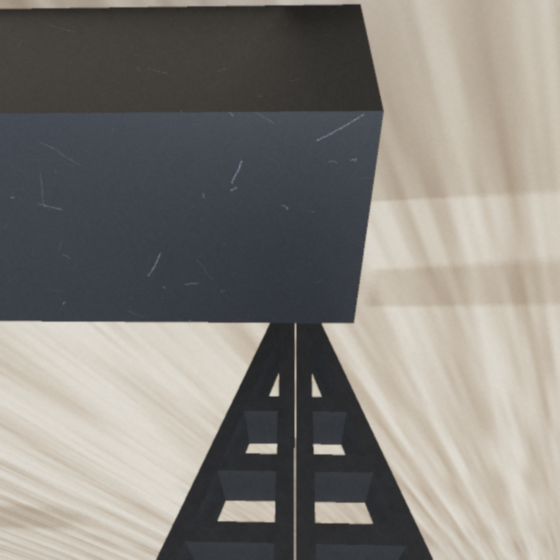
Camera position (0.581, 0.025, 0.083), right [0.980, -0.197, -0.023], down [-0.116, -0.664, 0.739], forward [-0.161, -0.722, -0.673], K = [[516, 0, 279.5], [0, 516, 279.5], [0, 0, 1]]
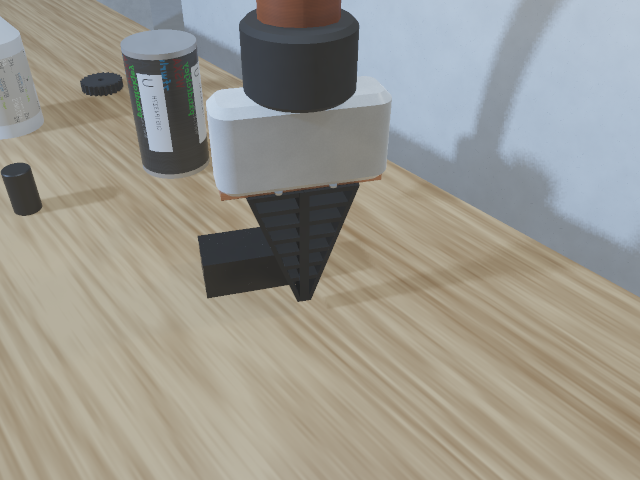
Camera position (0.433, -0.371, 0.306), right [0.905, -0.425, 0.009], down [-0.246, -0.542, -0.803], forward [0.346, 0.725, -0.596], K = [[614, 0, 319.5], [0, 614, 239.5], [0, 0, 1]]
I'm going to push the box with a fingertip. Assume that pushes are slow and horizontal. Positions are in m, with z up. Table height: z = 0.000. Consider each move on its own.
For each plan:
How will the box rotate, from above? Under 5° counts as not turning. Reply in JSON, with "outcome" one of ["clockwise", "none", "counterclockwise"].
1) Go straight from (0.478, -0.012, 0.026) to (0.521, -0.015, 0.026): {"outcome": "none"}
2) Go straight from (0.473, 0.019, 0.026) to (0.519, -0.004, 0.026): {"outcome": "none"}
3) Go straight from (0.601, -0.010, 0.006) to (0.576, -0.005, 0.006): {"outcome": "counterclockwise"}
